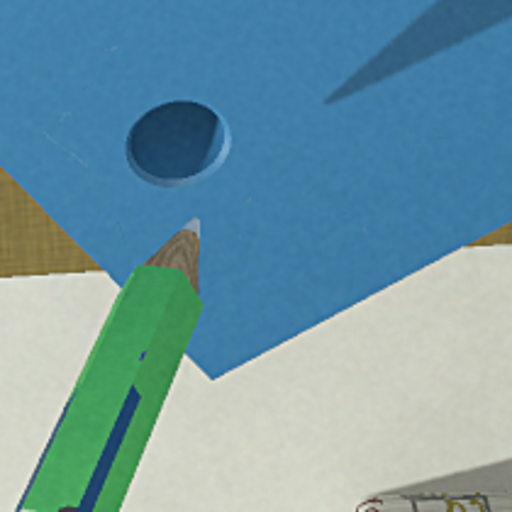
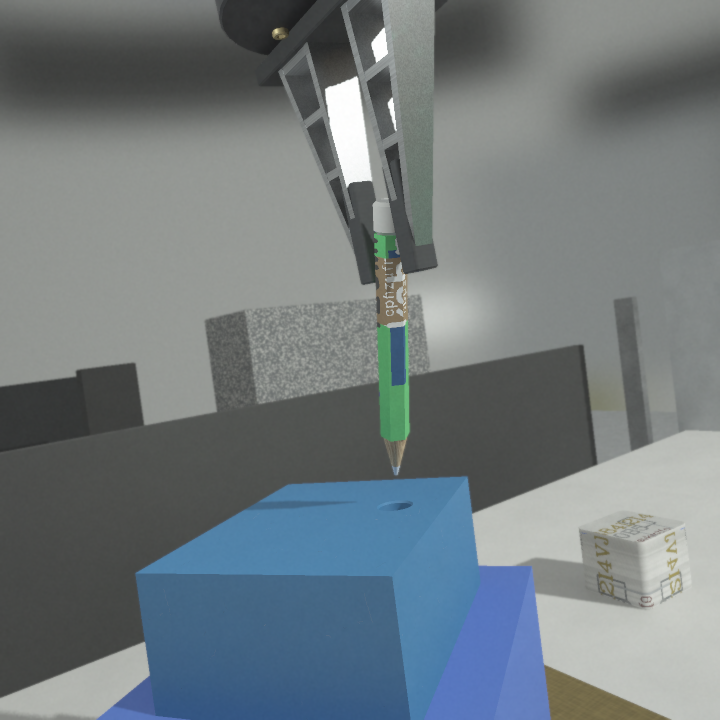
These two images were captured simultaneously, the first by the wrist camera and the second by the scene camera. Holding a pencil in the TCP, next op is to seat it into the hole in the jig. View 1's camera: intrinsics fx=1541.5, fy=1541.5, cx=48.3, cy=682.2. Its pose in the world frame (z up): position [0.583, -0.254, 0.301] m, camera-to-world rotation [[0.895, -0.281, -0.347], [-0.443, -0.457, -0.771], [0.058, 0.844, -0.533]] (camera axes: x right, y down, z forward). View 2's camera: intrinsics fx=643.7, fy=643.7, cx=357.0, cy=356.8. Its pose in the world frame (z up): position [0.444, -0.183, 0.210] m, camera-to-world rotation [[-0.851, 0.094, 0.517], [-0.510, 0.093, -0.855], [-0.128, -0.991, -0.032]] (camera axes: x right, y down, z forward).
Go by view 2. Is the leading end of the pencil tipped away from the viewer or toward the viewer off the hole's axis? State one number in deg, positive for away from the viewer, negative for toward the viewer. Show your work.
If it were straight, the pencil would be seen about 78° from end-on
It's seen about 56° from end-on
Its back end leans 78 - 56 = 22° toward the viewer, so its leading end points away from the viewer
So: +22
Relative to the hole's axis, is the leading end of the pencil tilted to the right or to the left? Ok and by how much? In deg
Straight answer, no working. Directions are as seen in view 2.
left, 5°
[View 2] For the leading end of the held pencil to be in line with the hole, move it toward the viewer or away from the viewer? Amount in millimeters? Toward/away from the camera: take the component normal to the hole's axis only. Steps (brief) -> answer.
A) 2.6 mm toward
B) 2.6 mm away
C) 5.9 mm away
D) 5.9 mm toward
View 2: leading end at (396, 474), hole at (395, 505)
View 1: leading end at (195, 221), hole at (178, 144)
Let g be the gap along the axis, d the offset away from view 2's camera, and s the offset to the right in view 2
s ≈ 1.7 mm
In view 2 it looks 10.2 mm out along the axis: 0.97 g + 0.26 d = 10.2
In view 1 it looks 0.6 mm across the axis (right is positive): 0.7 d - 0.72 s = 0.6
Solving: g = 9.8 mm, d = 2.6 mm
So: A
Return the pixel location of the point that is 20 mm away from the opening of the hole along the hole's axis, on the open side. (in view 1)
(196, 263)
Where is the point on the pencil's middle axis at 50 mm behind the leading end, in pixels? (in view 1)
(70, 504)
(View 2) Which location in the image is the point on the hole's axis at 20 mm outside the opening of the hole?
(387, 447)
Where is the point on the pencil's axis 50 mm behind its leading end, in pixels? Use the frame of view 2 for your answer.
(392, 339)
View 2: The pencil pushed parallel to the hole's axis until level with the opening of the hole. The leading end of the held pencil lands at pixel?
(399, 502)
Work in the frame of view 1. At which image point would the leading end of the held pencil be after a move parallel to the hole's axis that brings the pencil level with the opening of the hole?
(186, 164)
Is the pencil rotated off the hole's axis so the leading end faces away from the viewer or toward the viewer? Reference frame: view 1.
away
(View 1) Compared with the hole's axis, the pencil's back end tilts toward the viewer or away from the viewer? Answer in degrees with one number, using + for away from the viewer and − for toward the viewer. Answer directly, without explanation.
-12
